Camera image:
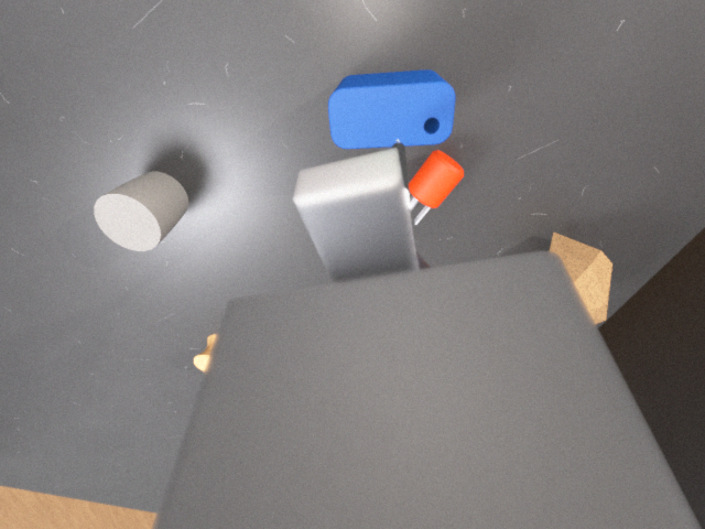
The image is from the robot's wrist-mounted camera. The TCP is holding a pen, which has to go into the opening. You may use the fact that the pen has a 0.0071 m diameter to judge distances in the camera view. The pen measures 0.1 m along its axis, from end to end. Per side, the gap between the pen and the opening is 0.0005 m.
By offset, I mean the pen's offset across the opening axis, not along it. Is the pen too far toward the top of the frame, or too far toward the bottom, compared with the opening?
Too far toward the bottom

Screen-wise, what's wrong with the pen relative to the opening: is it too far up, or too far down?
It's too far down on the screen.

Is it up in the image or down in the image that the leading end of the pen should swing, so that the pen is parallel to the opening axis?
down

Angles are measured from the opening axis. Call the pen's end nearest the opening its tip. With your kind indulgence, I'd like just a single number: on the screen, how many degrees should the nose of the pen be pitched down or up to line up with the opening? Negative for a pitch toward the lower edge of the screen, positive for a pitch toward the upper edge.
-12.1°
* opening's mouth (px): [431, 125]
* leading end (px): [397, 140]
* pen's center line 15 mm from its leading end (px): [398, 155]
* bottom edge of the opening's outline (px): [430, 134]
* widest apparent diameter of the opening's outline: 17 px
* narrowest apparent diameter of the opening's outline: 15 px
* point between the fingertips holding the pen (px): [406, 268]
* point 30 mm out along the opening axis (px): [439, 142]
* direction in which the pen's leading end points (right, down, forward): [0.06, -0.75, 0.65]

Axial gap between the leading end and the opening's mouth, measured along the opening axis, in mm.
Can't tell exactly when looking along the axis: probably 0 to 16 mm. A look from the side would help.
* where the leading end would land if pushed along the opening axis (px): [396, 134]
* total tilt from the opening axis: 12.1°
